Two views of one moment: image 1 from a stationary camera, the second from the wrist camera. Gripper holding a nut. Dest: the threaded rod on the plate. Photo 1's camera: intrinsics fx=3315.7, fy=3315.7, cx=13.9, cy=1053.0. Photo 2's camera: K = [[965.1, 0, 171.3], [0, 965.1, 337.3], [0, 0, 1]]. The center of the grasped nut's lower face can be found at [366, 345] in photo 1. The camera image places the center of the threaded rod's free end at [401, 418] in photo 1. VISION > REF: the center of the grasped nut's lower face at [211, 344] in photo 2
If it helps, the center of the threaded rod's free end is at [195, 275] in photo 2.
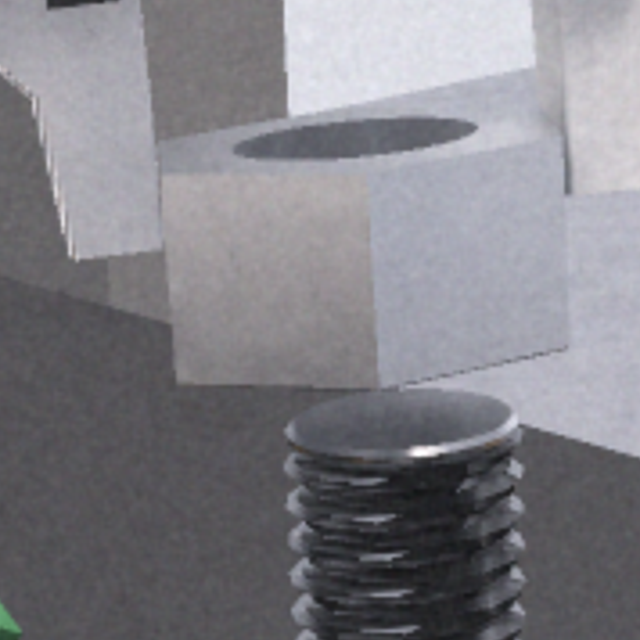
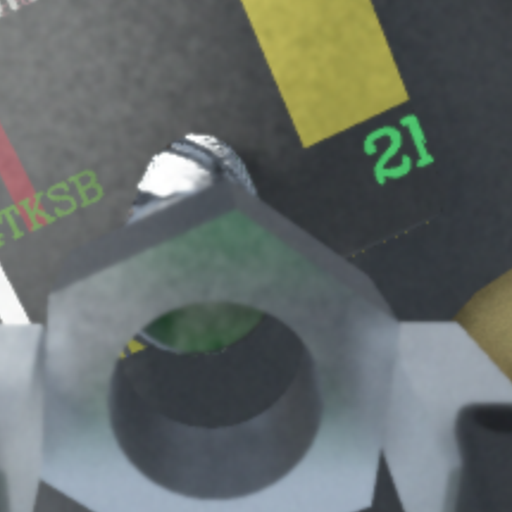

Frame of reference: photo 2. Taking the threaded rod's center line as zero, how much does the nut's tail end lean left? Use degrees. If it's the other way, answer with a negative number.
-1
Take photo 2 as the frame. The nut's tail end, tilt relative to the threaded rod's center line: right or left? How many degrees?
1° right
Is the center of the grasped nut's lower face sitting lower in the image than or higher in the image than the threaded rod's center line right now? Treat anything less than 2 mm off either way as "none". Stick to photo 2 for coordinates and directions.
Lower
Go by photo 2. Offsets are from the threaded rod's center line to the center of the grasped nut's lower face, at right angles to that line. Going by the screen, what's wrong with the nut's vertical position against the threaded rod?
It's low
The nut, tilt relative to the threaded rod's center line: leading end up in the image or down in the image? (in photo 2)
Up
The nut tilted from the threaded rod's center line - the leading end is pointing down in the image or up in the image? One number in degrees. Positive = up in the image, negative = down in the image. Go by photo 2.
3
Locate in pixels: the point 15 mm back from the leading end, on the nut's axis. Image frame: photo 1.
[357, 194]
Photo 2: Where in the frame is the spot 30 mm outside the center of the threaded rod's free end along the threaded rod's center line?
[194, 336]
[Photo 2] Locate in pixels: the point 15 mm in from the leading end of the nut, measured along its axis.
[214, 386]
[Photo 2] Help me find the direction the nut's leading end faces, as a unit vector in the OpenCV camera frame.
[0.01, -0.32, 0.95]
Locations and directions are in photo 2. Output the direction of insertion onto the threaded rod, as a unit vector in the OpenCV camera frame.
[0.03, -0.28, 0.96]
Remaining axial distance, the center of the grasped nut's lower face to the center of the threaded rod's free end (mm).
5.6 mm
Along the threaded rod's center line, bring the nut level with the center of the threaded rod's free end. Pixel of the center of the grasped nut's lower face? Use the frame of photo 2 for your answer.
[210, 332]
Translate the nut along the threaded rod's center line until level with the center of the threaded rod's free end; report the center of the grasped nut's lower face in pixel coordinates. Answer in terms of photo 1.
[368, 399]
